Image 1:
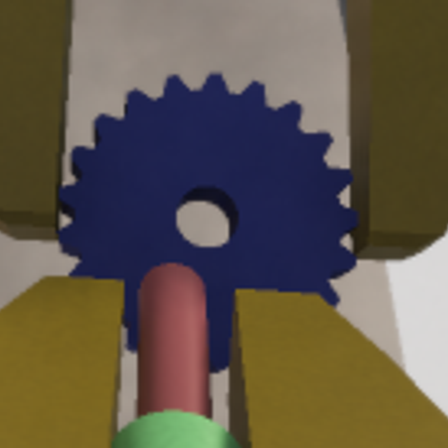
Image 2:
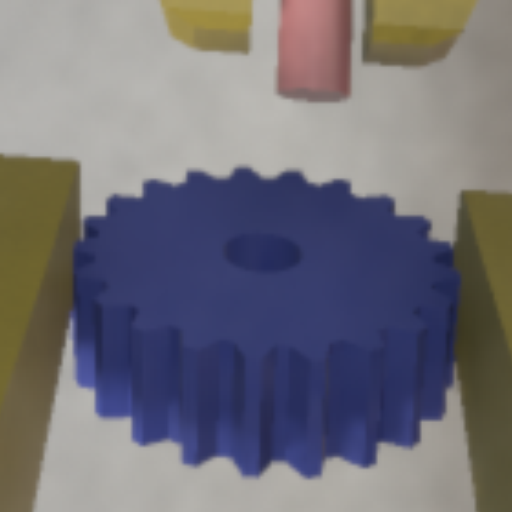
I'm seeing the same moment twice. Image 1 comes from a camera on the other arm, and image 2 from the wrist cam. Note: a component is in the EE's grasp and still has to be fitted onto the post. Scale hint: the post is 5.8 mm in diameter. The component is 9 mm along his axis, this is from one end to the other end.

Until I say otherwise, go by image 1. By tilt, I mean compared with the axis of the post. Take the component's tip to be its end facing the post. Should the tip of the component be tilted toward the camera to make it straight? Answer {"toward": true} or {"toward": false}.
{"toward": false}
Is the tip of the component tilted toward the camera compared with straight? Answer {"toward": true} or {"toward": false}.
{"toward": true}
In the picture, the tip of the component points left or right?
right
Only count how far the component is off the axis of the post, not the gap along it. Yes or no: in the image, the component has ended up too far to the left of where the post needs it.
No
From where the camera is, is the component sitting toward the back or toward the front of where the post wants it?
front
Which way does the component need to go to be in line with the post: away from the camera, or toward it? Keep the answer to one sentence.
It needs to go away from the camera.
